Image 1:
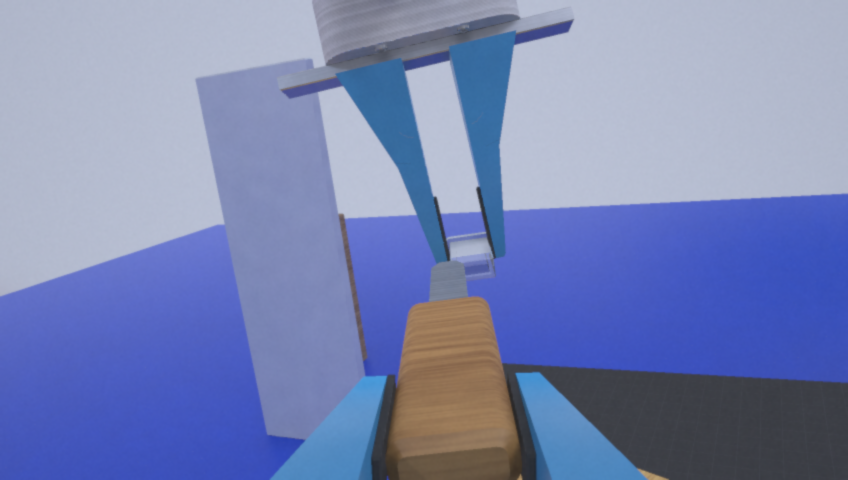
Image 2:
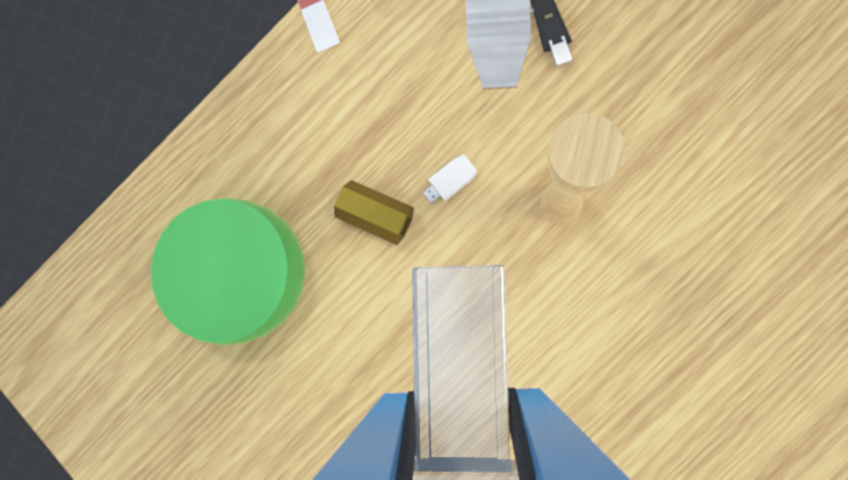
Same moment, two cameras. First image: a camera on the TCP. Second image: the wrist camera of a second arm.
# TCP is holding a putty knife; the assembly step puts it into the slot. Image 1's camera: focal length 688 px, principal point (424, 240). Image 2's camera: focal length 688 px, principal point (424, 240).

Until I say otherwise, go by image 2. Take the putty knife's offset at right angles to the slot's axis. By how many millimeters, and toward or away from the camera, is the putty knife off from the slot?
12.5 mm toward the camera.
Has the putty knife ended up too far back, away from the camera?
No
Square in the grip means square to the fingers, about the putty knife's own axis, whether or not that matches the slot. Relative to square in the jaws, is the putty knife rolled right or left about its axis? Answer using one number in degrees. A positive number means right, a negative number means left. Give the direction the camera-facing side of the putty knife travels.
+6
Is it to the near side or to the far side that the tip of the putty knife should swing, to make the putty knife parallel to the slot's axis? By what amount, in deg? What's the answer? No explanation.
near side, 1°
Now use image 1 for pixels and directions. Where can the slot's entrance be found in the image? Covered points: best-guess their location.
(473, 270)
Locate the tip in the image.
(447, 262)
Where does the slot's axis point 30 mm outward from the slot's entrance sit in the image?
(477, 294)
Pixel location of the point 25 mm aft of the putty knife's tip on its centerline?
(448, 282)
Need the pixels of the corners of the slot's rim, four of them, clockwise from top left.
(457, 268), (488, 264), (489, 272), (458, 277)
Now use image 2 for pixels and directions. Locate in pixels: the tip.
(499, 87)
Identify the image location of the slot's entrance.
(459, 266)
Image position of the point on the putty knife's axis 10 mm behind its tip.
(498, 29)
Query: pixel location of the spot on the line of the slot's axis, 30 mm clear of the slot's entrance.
(455, 105)
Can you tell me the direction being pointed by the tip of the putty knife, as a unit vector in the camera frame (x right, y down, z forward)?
[0.02, 1.00, -0.06]
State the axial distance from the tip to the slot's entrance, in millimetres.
29.1 mm
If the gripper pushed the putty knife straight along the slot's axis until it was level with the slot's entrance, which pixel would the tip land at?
(505, 262)
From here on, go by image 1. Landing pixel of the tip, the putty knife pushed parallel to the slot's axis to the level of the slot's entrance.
(446, 242)
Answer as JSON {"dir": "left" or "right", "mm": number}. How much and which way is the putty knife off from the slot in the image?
{"dir": "left", "mm": 10.1}
